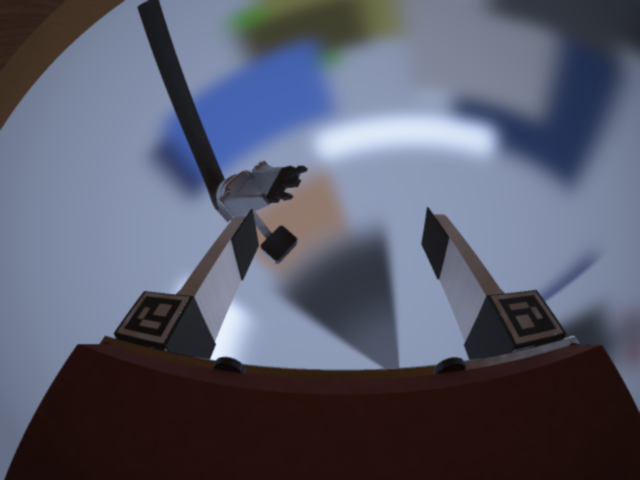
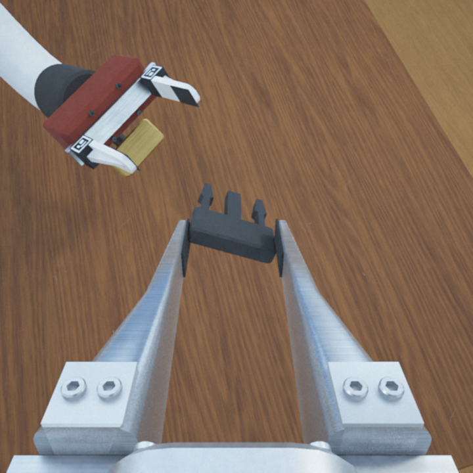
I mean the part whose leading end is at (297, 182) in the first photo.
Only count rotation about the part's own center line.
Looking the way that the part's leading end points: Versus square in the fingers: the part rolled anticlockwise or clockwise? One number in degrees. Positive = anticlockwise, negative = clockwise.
-19
